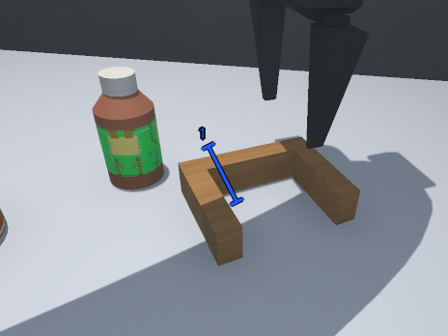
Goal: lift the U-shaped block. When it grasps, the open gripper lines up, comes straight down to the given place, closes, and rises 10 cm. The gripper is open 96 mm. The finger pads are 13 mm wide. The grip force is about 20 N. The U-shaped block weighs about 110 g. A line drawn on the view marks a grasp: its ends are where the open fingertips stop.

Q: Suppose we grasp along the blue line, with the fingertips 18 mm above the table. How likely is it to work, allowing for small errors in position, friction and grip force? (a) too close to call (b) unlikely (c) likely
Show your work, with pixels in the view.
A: Open fingertips: (208, 146) and (236, 201)
Way in: clear.
The fingers overlap it by 14 mm from their tips.
Width at the pads: 20 mm
Once gripped, the pads press on it head-on.
Weight: about 110 g
Center of mass: (260, 183), 38 mm horizontally from the middle of where it's gripped
The pads can hold that.
Answer: c
